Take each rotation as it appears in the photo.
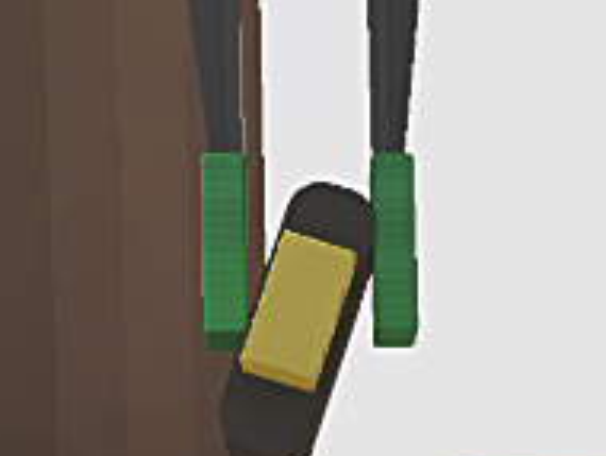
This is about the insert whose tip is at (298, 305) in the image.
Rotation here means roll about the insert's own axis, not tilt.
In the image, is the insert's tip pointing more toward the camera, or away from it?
Toward
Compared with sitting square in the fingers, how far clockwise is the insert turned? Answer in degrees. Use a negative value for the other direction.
+19
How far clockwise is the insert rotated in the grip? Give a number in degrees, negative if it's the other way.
+19
